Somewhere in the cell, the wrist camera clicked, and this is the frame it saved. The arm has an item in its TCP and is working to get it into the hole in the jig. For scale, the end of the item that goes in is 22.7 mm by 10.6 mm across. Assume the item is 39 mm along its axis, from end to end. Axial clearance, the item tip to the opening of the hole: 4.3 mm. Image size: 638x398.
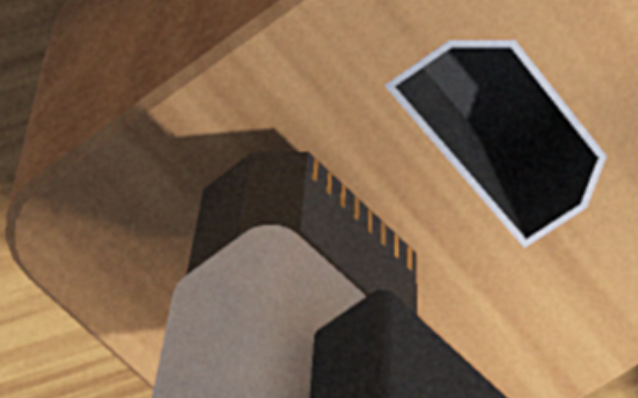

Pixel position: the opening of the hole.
x=508, y=134
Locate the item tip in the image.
x=323, y=230
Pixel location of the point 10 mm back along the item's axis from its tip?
x=318, y=294
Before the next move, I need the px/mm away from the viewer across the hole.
8.5
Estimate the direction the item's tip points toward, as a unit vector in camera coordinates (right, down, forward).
[0.00, -0.50, 0.86]
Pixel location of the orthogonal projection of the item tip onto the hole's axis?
x=516, y=156
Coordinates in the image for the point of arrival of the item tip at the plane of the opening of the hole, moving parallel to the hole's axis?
x=320, y=206
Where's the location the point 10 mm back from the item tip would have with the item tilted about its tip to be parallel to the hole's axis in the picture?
x=329, y=291
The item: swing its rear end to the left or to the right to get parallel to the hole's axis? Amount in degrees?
6° right
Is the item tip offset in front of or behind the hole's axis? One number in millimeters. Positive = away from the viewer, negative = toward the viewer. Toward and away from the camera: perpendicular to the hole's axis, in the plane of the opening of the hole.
3.7
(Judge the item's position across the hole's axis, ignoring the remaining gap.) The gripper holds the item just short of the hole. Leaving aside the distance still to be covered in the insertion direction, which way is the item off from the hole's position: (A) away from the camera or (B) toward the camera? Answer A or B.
A
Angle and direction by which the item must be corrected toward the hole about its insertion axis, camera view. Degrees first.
5° clockwise
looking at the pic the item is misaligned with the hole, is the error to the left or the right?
to the left
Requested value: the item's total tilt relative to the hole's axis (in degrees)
6
